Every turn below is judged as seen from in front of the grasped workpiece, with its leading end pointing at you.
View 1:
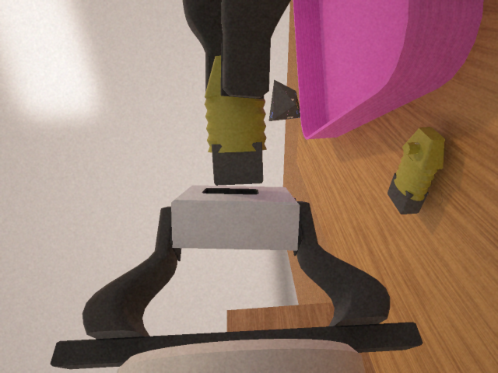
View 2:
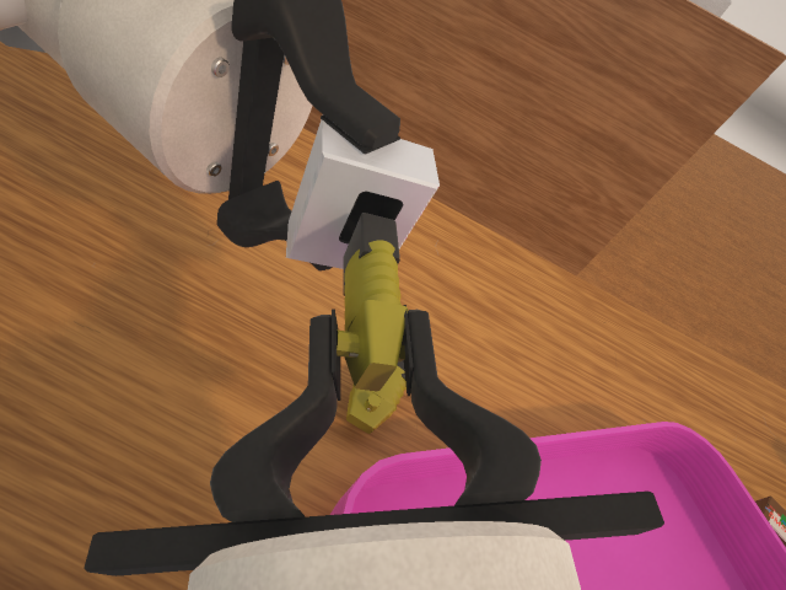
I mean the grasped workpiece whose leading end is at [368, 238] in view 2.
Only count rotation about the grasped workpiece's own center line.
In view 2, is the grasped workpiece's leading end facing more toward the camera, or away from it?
Away
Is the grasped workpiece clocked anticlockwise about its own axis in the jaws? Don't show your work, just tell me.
Yes
